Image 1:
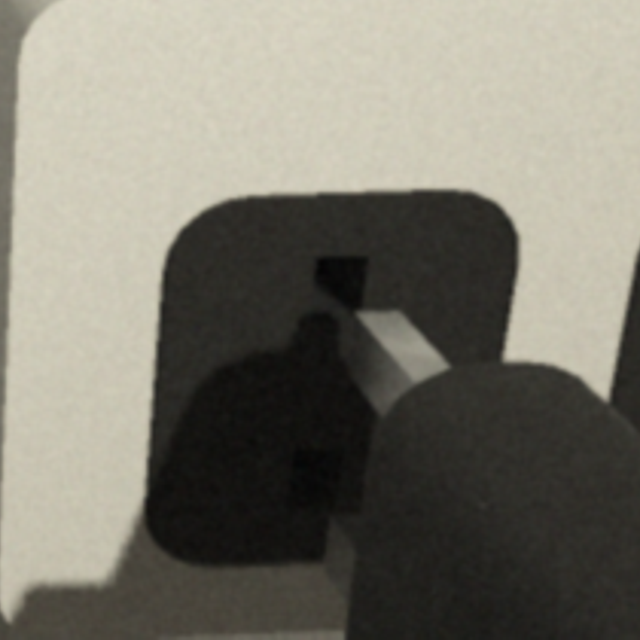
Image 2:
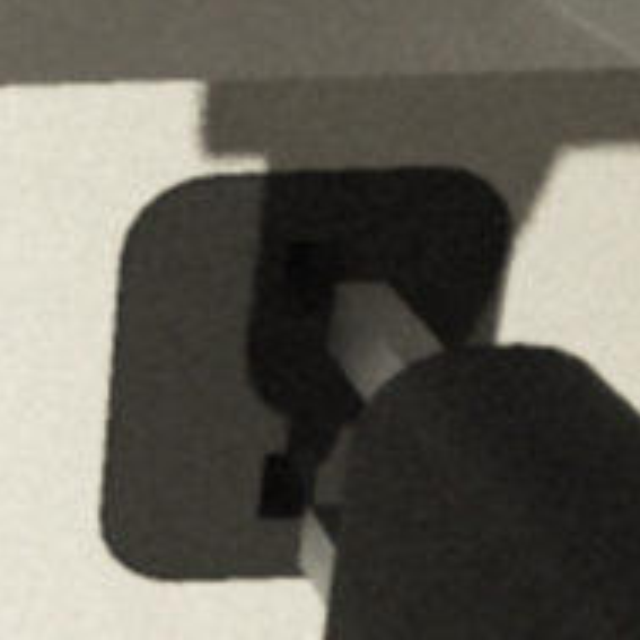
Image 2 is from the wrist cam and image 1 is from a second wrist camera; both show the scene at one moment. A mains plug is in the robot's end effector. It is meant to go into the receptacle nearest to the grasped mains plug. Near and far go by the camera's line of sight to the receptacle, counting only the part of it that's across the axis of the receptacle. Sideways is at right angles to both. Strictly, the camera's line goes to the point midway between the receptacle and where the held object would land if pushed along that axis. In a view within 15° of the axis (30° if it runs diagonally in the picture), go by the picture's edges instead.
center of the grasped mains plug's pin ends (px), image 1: (357, 440)
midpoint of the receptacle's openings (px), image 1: (326, 387)
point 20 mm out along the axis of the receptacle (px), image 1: (446, 550)
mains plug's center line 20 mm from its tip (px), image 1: (491, 622)
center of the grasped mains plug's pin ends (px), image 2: (337, 423)
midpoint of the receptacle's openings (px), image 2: (300, 384)
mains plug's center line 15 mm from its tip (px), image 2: (442, 571)
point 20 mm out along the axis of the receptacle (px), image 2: (432, 568)
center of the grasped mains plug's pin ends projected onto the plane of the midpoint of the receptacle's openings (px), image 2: (302, 374)
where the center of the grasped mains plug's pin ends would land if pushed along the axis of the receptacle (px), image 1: (325, 396)
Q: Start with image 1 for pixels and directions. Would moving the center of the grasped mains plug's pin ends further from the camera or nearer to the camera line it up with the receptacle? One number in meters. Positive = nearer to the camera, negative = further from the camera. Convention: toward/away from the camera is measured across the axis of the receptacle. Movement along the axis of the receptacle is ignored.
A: 0.0008
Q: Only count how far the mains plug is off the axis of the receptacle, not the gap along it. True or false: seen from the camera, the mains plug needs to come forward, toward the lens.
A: True
